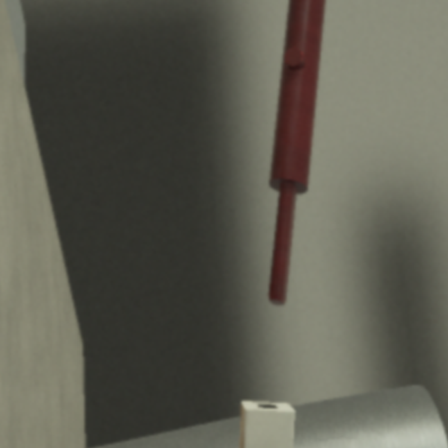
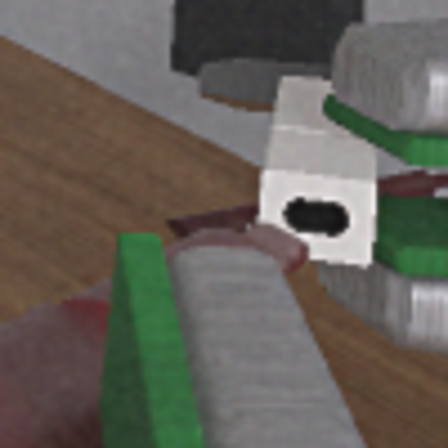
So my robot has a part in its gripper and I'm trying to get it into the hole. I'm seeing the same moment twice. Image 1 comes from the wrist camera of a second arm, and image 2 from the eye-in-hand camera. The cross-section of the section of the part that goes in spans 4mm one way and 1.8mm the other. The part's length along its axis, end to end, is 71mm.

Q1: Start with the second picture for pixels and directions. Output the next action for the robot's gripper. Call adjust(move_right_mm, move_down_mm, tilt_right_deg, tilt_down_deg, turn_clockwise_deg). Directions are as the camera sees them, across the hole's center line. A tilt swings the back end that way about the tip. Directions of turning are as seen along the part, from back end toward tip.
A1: adjust(1.9, 0.8, 10, 5, -17)
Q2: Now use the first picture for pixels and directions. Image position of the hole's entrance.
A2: (267, 406)
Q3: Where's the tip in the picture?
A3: (276, 302)
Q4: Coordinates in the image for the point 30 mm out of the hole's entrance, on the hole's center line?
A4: (280, 148)
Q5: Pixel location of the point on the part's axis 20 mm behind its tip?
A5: (292, 144)
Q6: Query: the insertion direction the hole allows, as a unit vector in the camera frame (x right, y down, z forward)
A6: [-0.05, 0.99, -0.14]
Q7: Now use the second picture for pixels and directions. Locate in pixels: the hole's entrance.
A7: (316, 217)
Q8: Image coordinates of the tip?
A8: (282, 242)
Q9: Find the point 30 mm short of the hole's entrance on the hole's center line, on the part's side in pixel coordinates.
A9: (307, 330)
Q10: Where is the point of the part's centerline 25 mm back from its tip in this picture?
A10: (188, 301)
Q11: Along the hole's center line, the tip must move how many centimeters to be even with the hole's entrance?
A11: 1.2 cm
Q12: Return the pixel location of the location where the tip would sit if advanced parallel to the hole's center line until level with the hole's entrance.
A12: (288, 203)
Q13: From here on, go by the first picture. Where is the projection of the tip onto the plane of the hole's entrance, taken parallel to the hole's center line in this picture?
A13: (271, 404)
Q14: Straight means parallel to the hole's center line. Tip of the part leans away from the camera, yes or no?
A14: No
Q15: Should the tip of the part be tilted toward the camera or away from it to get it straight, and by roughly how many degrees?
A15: Away from the camera, 11°
